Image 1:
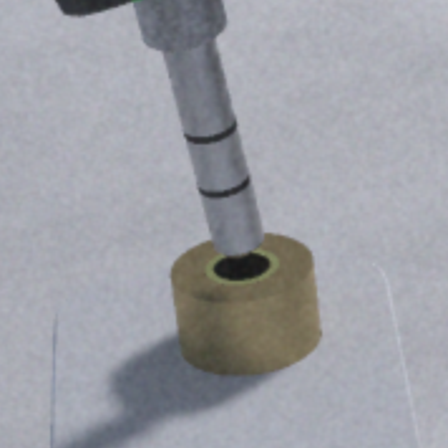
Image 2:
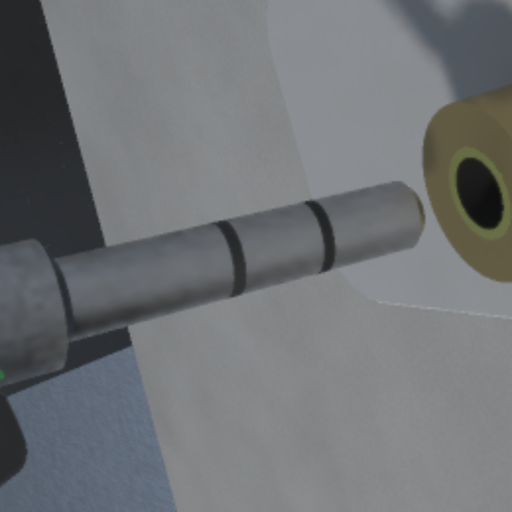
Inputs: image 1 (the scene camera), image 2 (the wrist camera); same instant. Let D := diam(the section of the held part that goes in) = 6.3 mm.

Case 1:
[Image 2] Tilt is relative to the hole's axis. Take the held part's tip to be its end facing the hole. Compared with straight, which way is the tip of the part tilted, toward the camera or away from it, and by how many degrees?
Toward the camera, 2°

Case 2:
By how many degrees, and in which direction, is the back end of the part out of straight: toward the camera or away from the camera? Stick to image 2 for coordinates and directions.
2°, away from the camera

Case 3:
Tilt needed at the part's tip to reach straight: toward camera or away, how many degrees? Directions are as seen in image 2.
Away, 2°

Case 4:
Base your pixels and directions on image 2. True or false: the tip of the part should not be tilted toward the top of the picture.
False

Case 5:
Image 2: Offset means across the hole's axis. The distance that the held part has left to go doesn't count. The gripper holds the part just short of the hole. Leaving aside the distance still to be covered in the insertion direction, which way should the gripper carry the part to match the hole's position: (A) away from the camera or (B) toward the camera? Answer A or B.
B

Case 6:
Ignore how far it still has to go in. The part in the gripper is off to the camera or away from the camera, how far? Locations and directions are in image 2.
Away from the camera, 3.8 mm.
